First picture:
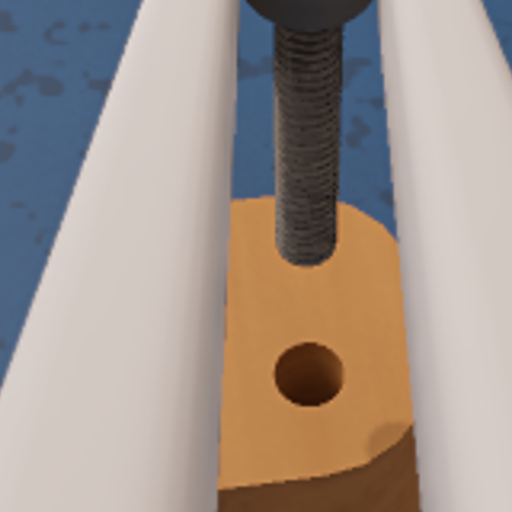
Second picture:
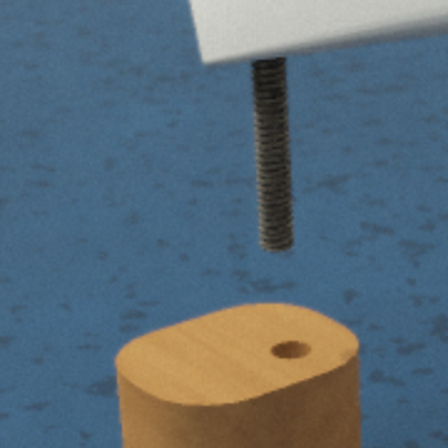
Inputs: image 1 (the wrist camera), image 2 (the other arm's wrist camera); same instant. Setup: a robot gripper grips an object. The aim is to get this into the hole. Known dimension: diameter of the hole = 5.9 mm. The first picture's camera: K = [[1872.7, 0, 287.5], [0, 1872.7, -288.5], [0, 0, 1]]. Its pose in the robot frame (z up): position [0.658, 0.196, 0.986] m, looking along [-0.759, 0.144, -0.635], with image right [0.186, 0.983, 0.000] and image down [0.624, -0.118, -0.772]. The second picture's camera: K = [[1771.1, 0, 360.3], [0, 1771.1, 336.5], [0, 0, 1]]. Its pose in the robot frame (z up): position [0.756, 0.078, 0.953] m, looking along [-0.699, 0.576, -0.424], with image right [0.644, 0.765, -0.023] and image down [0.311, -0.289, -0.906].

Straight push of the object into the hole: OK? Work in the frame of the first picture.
No. Shift the object 2 mm to the near side. Then push it straight in.
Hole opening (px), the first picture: (309, 374)
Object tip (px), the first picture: (306, 242)
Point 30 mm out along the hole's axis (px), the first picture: (312, 148)
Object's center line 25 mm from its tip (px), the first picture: (308, 31)
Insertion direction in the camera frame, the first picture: [0.00, 0.77, 0.64]
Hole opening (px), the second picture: (291, 350)
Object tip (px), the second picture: (277, 246)
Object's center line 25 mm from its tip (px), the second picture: (269, 72)
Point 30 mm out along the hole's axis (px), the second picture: (282, 148)
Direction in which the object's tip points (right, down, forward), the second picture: [0.02, 0.91, 0.42]
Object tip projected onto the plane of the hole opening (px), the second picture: (281, 344)
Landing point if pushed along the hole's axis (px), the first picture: (305, 349)
